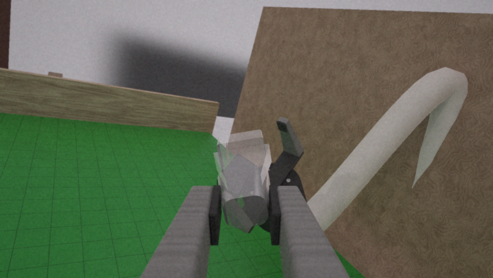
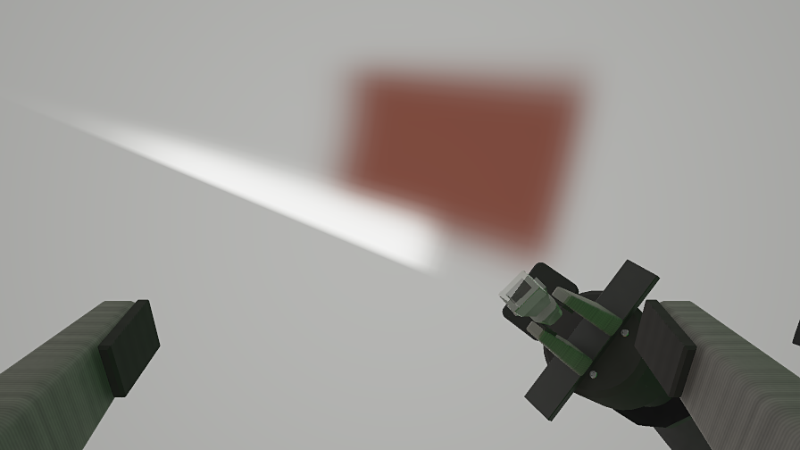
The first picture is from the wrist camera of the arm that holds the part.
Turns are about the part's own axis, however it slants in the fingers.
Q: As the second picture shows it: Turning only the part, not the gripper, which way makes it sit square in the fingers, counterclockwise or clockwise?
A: counterclockwise
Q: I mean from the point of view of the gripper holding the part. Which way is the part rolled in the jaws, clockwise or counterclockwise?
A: counterclockwise
